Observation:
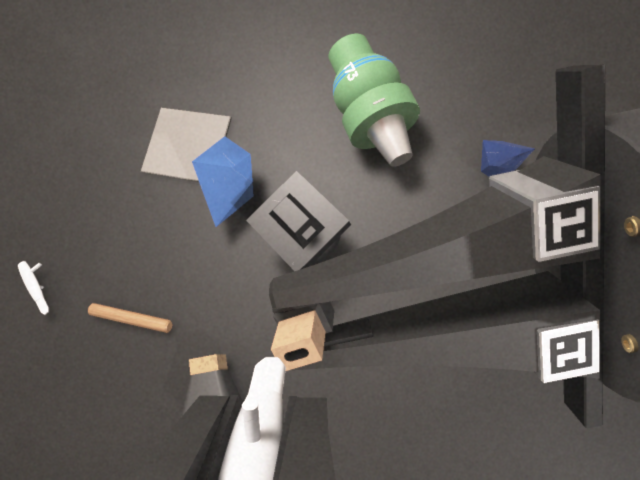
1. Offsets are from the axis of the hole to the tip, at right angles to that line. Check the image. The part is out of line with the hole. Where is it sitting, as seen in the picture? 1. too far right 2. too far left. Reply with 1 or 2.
2

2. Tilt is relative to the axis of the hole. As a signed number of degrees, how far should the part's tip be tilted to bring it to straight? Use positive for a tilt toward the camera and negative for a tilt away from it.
+4°

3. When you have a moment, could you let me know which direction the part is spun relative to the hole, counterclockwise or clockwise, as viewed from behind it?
Clockwise

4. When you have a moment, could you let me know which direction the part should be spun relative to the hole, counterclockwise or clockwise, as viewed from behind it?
Counterclockwise

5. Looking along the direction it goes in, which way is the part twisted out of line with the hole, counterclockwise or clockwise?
It's twisted 22° clockwise out of line.

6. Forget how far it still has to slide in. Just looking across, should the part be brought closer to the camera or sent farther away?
farther away

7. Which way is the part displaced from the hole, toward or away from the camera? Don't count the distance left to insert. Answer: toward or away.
toward

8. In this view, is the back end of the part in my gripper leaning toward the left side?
No

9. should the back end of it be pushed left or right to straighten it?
left

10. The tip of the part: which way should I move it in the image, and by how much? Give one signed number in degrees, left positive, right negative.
-3°
